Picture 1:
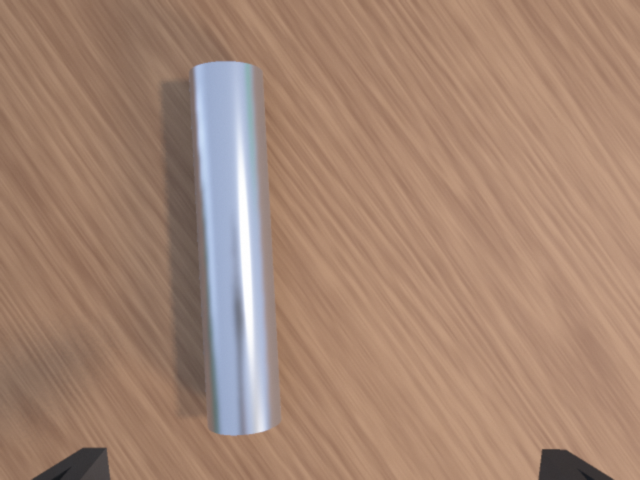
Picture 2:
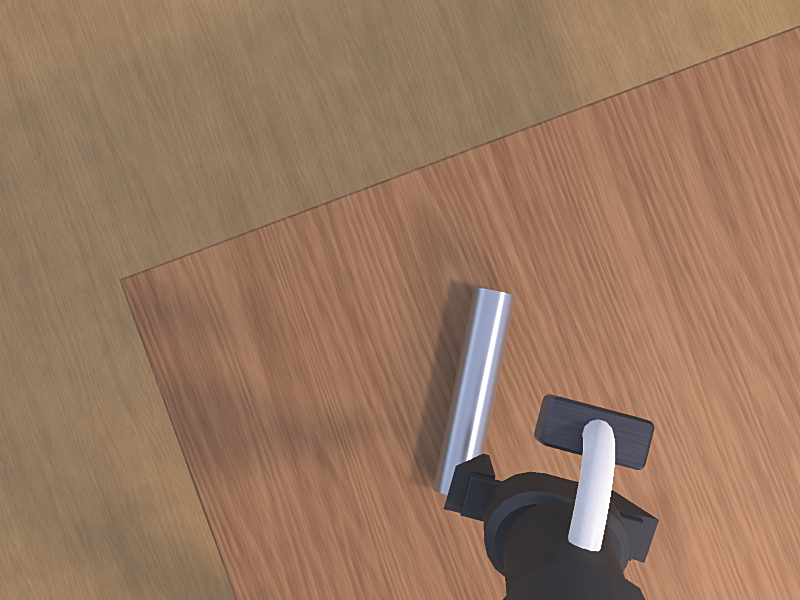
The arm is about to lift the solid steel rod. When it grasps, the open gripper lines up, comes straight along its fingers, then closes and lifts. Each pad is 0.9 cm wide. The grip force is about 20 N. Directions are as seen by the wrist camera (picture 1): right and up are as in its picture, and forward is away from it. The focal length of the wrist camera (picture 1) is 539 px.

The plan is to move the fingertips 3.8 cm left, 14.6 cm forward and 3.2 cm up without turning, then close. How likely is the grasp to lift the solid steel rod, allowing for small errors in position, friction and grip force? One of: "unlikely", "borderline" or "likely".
likely

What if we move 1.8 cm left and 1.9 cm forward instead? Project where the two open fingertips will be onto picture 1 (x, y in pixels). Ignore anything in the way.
(56, 429) and (403, 431)

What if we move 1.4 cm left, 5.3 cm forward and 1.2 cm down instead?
(134, 431) and (394, 432)
